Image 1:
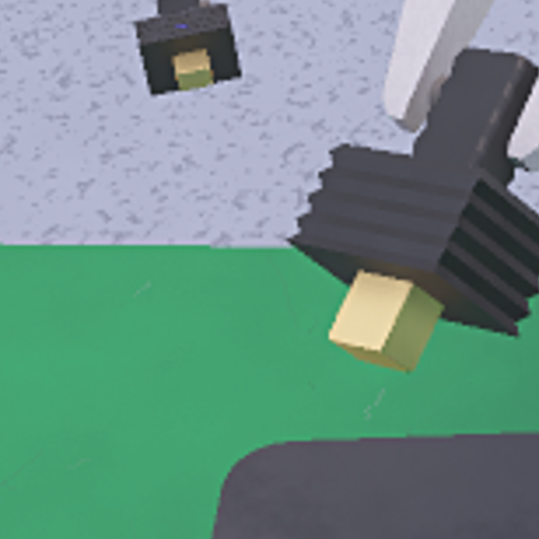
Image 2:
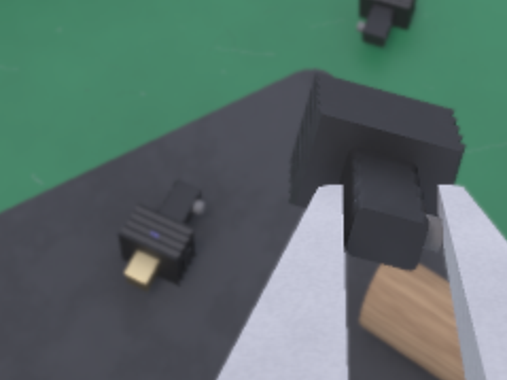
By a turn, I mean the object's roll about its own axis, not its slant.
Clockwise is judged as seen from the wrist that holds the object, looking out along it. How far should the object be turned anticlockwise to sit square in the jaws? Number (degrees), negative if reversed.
16
